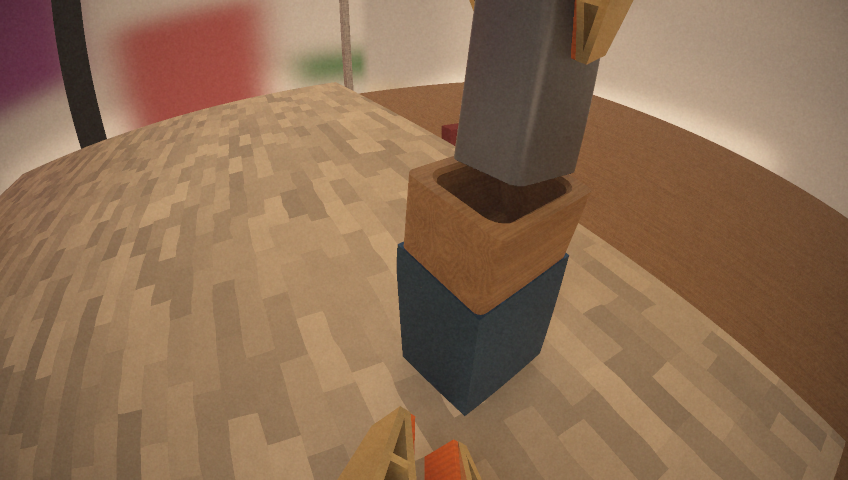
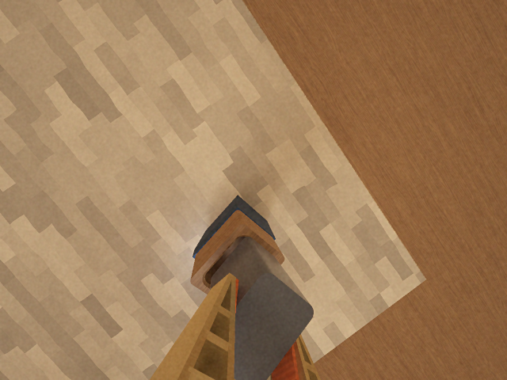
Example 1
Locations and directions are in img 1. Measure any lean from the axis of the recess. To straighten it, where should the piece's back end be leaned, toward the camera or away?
It should be leaned toward the camera.
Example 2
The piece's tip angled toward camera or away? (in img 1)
toward
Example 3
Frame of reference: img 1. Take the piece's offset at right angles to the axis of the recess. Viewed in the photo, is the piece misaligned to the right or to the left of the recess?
Right
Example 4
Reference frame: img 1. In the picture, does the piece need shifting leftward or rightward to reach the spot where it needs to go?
It needs shifting leftward.
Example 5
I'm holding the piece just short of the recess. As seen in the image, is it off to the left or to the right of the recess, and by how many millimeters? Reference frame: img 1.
To the right, 3.0 mm
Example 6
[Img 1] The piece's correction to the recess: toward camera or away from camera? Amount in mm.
Toward camera, 4.0 mm.
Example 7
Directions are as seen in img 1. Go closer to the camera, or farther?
Closer.
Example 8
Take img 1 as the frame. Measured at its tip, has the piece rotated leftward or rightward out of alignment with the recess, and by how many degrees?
Rightward, 2°
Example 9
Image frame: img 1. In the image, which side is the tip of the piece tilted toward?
Right
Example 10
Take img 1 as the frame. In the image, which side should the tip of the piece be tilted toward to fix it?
Left
